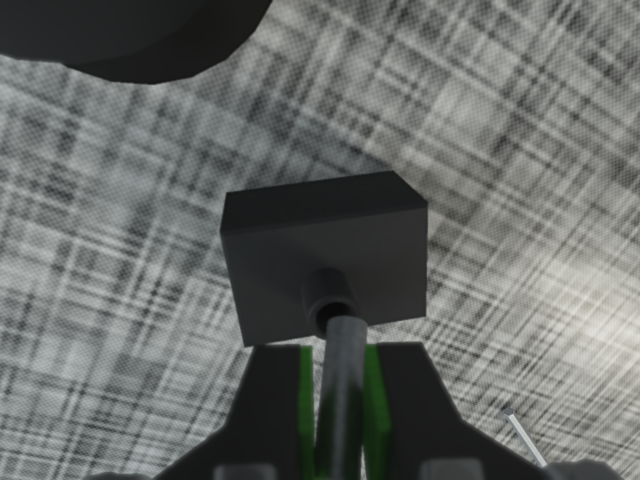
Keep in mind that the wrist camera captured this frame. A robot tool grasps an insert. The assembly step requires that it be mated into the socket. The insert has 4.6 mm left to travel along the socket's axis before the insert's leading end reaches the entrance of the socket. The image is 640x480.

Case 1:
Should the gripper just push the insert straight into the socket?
No. Swing the insert's tail end 20.6 deg to the right and 25.8 deg toward the viewer, pivoting on its tip. Shift the insert 2.1 mm to the left and 1.2 mm away from the viewer. Then guide it straight in.
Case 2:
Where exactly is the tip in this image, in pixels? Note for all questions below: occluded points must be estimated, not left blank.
(347, 325)
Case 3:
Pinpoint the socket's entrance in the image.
(335, 319)
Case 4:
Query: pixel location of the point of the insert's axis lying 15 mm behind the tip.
(341, 403)
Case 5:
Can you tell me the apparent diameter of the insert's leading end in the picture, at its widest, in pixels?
40
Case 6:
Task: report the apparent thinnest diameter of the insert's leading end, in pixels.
17
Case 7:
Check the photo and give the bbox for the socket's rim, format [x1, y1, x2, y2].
[315, 302, 354, 335]
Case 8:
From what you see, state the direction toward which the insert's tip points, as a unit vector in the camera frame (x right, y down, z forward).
[0.10, -0.80, 0.59]
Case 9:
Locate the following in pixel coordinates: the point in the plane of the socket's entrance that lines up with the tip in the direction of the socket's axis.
(343, 311)
